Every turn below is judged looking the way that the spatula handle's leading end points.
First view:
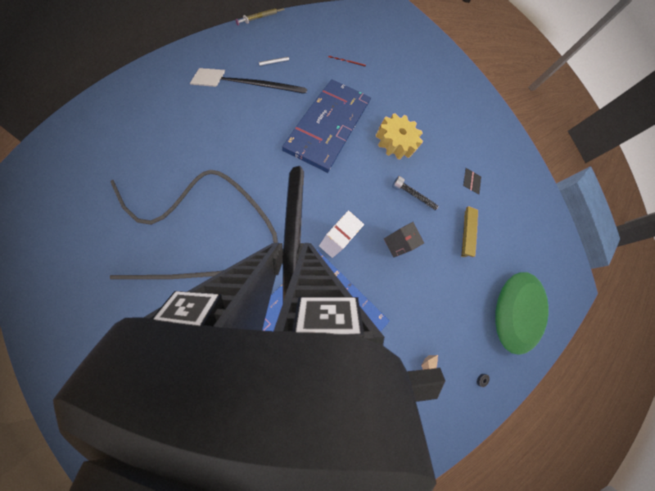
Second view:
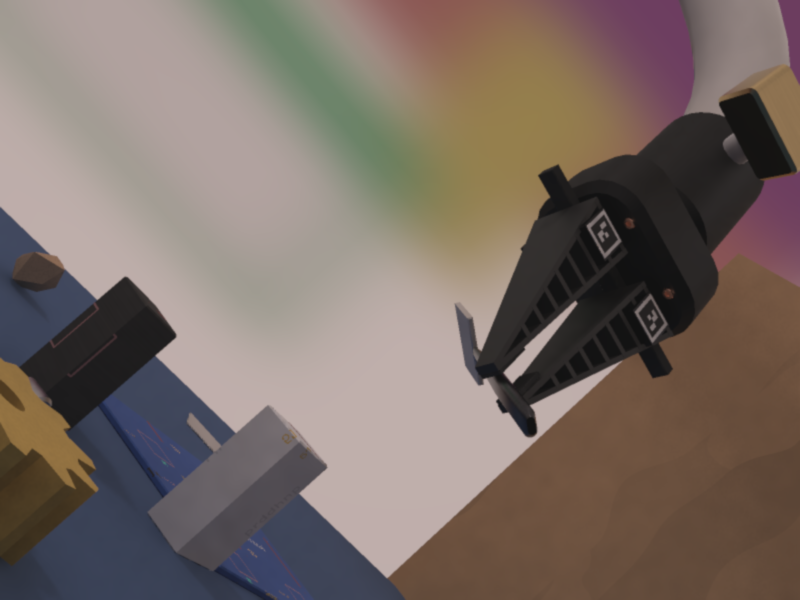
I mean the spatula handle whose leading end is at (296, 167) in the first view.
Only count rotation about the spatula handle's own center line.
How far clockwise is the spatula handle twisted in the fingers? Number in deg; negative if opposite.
-21
